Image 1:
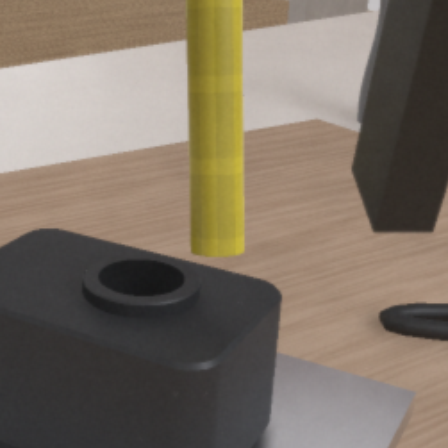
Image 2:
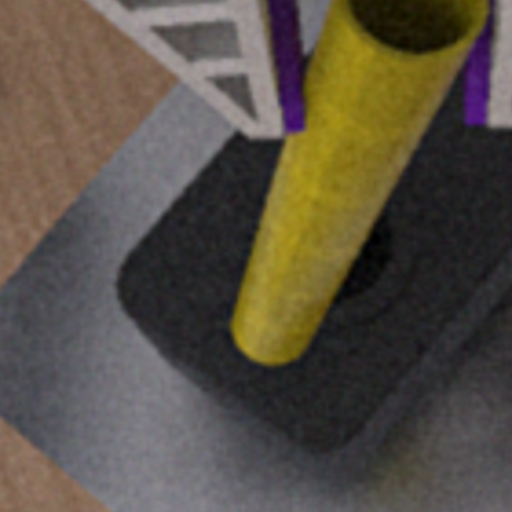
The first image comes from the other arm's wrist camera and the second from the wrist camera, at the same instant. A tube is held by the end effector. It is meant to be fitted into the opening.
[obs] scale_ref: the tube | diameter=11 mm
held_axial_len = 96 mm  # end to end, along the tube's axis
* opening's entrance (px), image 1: (141, 277)
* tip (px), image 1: (217, 251)
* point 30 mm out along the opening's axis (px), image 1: (146, 141)
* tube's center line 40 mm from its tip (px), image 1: (214, 52)
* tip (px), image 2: (272, 325)
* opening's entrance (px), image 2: (328, 241)
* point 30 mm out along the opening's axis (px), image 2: (315, 172)
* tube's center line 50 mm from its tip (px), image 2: (322, 203)
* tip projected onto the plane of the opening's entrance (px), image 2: (278, 338)
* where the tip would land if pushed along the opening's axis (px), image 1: (215, 288)
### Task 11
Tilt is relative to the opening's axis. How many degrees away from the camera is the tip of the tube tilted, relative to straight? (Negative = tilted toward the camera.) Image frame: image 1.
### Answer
-11°
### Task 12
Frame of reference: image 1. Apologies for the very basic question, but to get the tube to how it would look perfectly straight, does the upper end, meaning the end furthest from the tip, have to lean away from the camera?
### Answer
No
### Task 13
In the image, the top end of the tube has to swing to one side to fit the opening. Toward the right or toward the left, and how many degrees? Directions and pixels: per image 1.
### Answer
Toward the right, 4°
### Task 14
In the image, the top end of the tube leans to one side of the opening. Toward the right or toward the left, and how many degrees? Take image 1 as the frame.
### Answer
Toward the left, 4°
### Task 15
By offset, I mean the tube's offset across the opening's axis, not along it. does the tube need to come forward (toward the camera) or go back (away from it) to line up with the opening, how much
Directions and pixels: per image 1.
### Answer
back, 3.5 mm
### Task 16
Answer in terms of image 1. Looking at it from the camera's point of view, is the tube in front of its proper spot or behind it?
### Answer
front
